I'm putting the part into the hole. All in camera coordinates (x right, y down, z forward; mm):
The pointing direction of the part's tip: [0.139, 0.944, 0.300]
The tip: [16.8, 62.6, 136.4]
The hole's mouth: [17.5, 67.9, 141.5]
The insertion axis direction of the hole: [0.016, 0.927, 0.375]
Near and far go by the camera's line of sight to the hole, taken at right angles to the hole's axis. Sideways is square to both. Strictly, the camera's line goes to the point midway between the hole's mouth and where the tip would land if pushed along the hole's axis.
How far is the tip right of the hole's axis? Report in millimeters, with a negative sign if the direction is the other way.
-0.2
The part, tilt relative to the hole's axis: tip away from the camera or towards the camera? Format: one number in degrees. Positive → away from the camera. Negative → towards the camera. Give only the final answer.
-3
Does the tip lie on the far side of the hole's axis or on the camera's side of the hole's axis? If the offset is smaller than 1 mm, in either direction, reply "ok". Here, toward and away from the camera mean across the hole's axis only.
camera's side
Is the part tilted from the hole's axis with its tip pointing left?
no
